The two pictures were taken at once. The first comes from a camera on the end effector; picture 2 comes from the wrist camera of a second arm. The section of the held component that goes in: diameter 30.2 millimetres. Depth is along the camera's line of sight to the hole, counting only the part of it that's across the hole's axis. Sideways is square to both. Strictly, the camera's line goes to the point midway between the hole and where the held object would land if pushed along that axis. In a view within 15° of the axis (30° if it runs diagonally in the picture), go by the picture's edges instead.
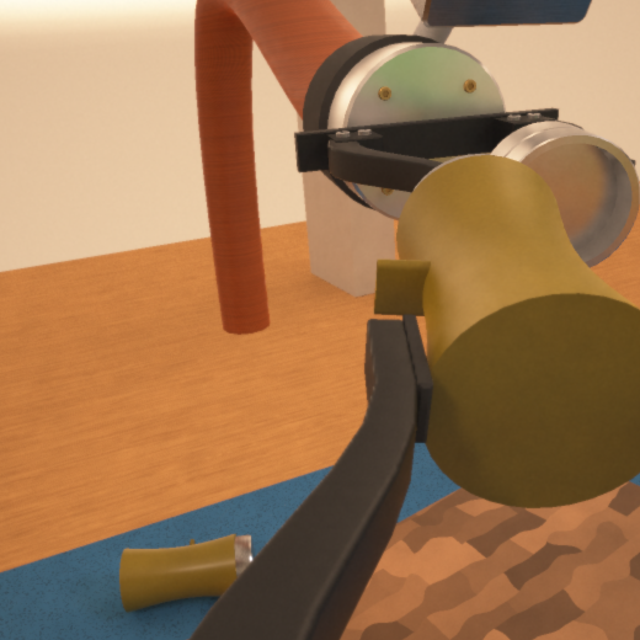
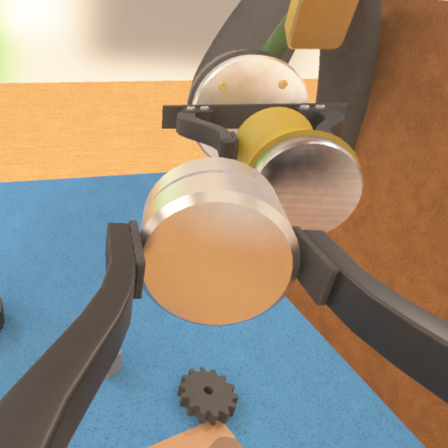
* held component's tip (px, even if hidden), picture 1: (471, 221)
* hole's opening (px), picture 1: (568, 207)
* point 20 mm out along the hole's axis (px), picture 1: (599, 230)
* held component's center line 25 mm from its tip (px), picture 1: (491, 268)
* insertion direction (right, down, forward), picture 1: [-0.02, -0.42, 0.91]
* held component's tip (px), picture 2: (305, 192)
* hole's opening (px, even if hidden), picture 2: (209, 220)
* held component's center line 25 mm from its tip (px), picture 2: (290, 171)
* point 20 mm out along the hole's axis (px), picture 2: (206, 191)
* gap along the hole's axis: 19.3 mm
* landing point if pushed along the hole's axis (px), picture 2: (324, 221)
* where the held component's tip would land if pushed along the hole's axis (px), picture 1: (455, 200)
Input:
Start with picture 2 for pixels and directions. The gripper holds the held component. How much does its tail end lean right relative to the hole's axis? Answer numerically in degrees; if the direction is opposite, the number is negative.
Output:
0.3
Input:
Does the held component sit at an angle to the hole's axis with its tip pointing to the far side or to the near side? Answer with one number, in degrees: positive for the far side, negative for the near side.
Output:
-5.7
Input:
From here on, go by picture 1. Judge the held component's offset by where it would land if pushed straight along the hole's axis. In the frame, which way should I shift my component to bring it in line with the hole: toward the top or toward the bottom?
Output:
bottom
